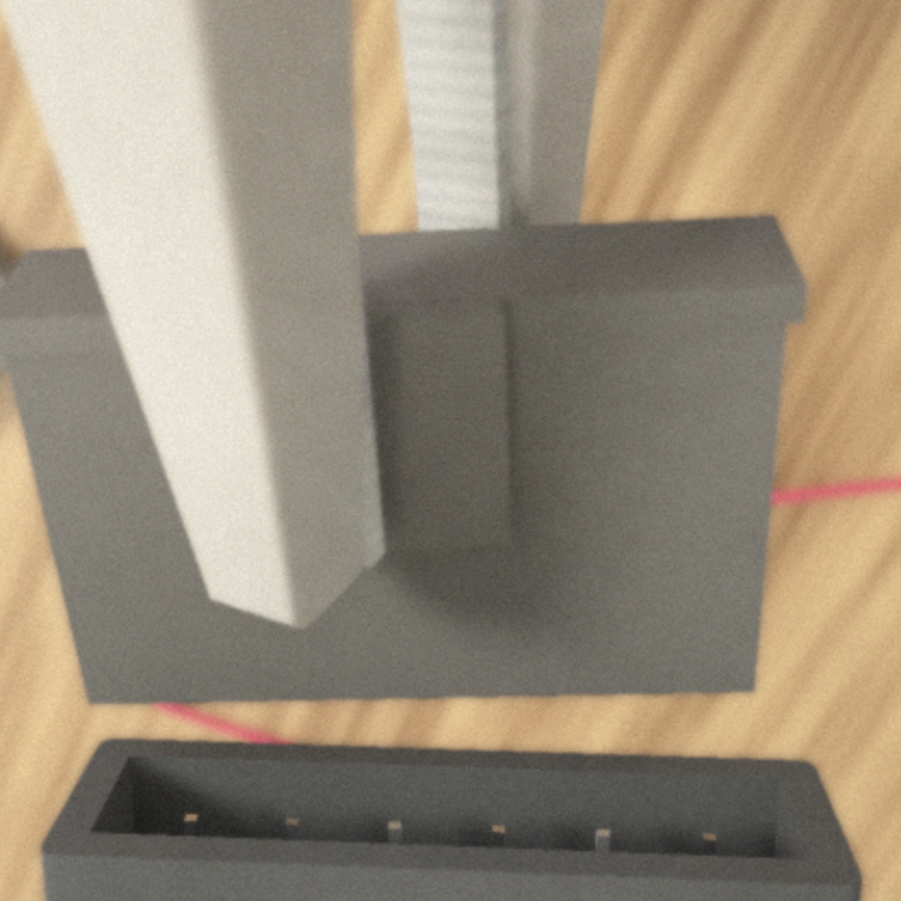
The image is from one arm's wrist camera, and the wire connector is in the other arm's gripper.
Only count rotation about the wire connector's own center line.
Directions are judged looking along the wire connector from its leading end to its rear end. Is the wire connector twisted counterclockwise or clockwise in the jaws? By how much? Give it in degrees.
clockwise, 28°
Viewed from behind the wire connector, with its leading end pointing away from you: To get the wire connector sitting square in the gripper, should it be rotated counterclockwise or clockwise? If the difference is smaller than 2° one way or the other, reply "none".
clockwise
